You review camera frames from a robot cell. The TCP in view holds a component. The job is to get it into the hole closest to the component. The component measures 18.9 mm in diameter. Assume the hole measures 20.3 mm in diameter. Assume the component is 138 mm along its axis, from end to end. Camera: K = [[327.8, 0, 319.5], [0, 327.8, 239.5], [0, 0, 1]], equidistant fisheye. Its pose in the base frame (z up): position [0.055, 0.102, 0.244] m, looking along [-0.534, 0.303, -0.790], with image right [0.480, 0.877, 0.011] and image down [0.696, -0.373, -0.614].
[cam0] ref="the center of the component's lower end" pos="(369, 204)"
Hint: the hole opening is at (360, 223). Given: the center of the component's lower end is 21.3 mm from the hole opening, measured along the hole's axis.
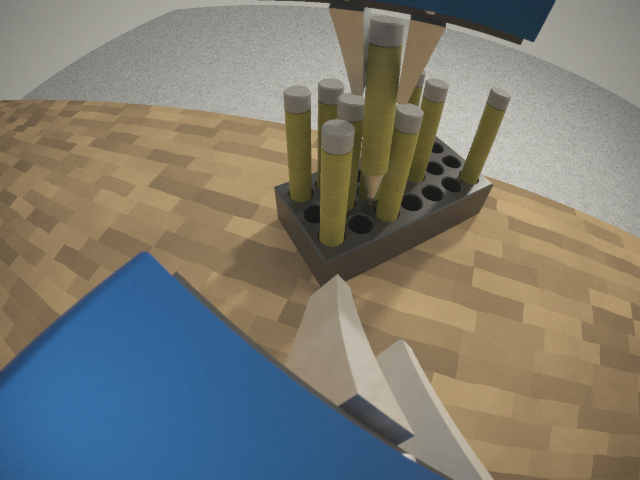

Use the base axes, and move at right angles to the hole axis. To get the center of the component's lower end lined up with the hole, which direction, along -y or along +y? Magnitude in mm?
-y, 4.7 mm

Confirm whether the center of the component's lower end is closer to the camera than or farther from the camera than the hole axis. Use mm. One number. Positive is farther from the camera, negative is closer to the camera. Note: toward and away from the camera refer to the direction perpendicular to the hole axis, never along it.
1.8

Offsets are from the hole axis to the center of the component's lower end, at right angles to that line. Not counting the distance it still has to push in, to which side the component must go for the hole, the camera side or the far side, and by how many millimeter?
To the camera side, 1.8 mm.

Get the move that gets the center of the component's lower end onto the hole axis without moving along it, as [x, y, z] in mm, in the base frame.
[-1.8, -4.7, 0.0]

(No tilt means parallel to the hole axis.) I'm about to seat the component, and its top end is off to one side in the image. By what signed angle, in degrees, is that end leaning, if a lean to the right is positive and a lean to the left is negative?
-2.3°

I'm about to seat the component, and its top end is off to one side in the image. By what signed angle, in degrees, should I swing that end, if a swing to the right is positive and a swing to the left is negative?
2.3°

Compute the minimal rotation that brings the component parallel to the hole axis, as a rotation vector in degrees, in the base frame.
[-2, 2, 0]
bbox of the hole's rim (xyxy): [348, 214, 372, 232]
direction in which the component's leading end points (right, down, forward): [0.03, 0.62, 0.78]
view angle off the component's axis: 45.0°
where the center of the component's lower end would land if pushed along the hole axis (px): (366, 222)
